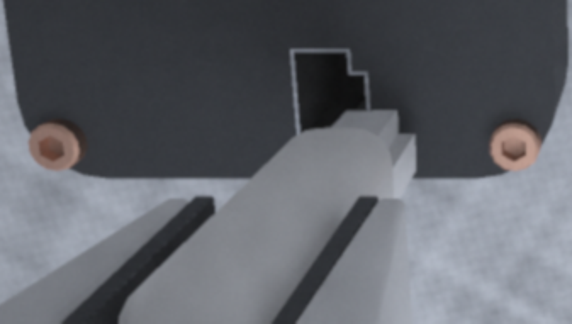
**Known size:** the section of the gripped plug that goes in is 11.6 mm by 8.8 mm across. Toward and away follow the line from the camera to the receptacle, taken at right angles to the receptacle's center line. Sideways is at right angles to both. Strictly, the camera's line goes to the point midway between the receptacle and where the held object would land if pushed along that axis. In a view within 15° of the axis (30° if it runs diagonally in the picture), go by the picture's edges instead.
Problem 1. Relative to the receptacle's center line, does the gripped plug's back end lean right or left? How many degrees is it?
0 degrees
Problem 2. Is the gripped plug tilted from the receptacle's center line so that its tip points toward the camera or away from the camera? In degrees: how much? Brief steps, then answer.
If it were straight, the gripped plug would be seen about 31° from end-on
It's seen about 25° from end-on
Its back end leans 31 - 25 = 6° toward the camera, so its tip points away from the camera
Answer: 6 degrees away
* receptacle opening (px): [323, 94]
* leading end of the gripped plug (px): [374, 152]
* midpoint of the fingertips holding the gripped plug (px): [296, 277]
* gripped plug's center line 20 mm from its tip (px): [324, 219]
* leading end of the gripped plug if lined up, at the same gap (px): [311, 106]
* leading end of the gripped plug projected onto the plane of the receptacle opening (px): [384, 139]
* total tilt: 6 degrees
